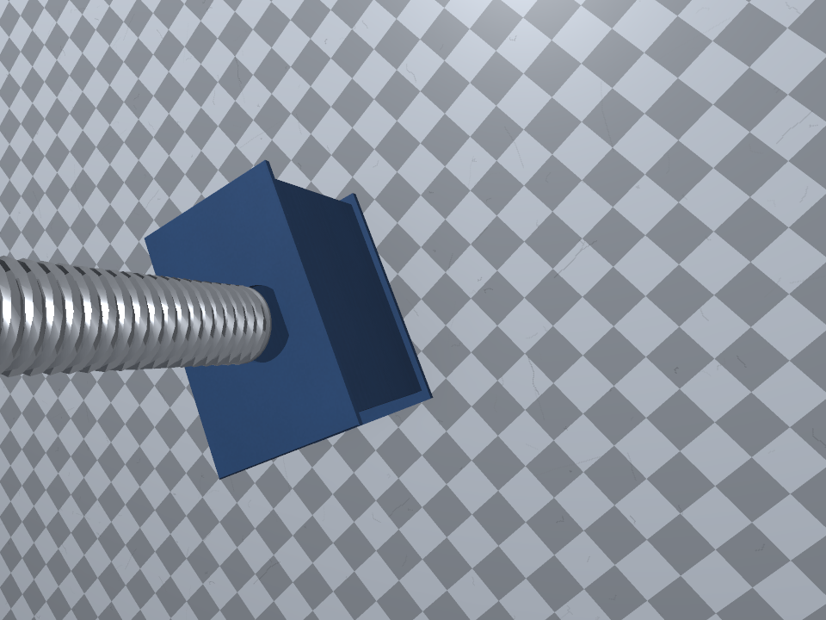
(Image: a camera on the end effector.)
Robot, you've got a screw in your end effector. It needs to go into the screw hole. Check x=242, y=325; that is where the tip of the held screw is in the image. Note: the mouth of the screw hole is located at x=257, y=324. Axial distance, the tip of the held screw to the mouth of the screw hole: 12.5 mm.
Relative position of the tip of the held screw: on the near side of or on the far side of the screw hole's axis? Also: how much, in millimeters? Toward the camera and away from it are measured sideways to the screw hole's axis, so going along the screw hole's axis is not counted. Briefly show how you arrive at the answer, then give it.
Tip at x=242, y=325, screw hole at x=257, y=324
Gap along the axis ≈ 12.5 mm
Pushed straight in, it lands at x=274, y=324
Its miss has a component of 16.4 px to the near side
Scale that way ≈ 3.0 px/mm
Offset = 16.4 / 3.0 = 5.5 mm
Final answer: 5.5 mm to the near side
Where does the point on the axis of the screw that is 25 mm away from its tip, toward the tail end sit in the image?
x=157, y=322
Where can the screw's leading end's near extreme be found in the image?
x=271, y=324
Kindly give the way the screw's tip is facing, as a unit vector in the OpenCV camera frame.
[0.45, 0.05, 0.89]
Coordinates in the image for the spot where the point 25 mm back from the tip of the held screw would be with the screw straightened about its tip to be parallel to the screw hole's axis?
x=161, y=328
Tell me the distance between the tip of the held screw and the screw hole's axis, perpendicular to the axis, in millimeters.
5.4
